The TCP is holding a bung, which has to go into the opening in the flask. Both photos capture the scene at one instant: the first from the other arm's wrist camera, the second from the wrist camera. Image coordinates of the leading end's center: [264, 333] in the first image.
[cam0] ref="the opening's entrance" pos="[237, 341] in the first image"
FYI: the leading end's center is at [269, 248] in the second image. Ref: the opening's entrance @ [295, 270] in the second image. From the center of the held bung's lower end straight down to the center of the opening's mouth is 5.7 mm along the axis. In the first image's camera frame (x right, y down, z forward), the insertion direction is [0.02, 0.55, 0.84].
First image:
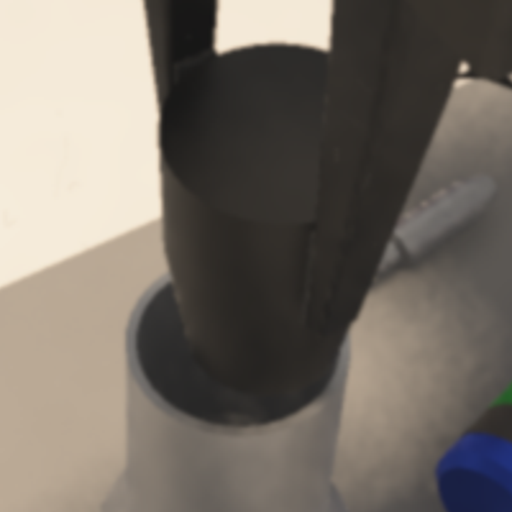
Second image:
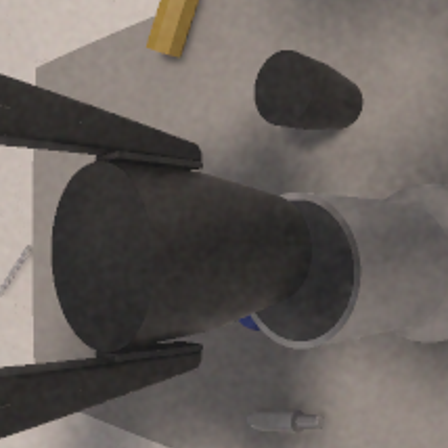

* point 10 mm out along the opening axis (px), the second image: [256, 272]
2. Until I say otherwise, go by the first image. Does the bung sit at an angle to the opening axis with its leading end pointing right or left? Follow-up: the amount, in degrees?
0°
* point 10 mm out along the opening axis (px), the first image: [241, 291]
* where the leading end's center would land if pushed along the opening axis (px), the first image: [261, 360]
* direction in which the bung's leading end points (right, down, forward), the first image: [0.02, 0.57, 0.82]
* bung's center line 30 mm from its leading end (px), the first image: [278, 158]
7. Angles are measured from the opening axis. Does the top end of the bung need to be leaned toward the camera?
Yes
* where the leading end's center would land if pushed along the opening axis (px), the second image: [290, 248]
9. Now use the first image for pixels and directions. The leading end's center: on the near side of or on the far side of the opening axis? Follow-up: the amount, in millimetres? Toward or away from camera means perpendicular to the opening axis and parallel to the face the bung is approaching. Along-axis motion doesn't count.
near side, 2.6 mm
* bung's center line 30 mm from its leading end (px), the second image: [123, 255]
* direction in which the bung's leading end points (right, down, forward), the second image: [0.76, -0.04, 0.65]
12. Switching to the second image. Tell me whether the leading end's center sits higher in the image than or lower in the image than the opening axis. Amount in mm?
higher, 3.9 mm
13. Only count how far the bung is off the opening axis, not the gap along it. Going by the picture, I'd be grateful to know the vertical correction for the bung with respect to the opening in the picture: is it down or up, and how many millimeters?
Down, 3.9 mm
